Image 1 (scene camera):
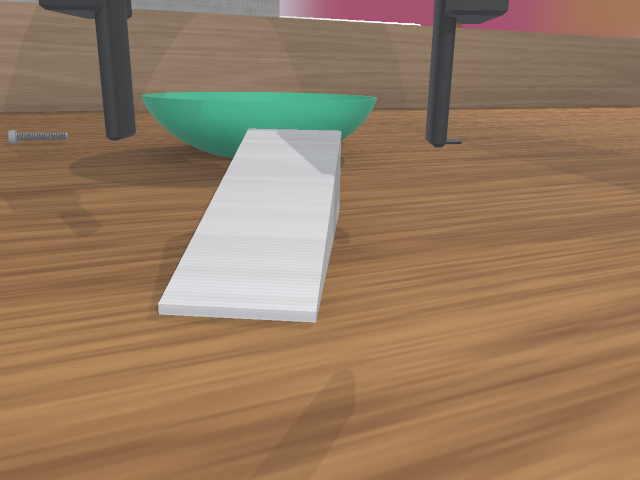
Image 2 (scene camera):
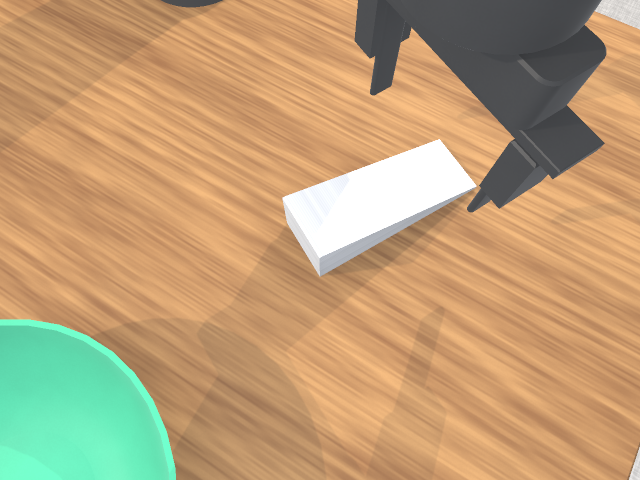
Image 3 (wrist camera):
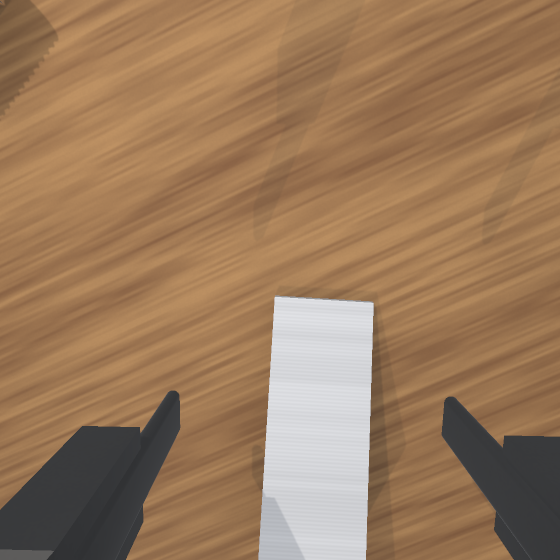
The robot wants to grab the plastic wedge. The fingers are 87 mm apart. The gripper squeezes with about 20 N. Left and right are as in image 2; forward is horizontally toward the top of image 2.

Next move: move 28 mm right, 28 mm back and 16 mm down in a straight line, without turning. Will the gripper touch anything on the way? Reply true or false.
false
